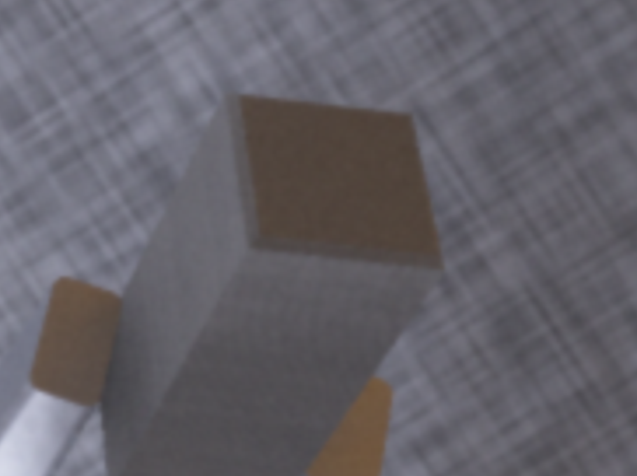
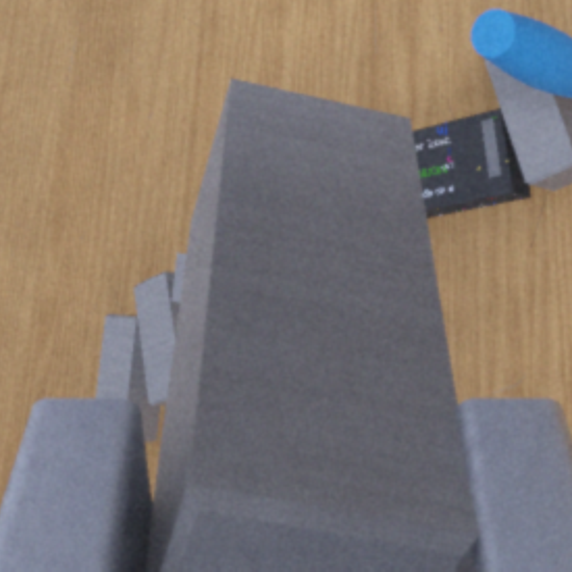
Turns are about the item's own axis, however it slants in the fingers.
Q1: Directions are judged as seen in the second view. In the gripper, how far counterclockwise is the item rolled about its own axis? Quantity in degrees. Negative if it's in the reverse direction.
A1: -15

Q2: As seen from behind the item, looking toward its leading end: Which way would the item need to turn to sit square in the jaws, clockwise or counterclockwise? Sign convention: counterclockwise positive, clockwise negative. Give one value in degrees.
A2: 15

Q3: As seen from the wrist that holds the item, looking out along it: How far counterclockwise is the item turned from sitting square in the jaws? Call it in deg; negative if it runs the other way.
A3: -15
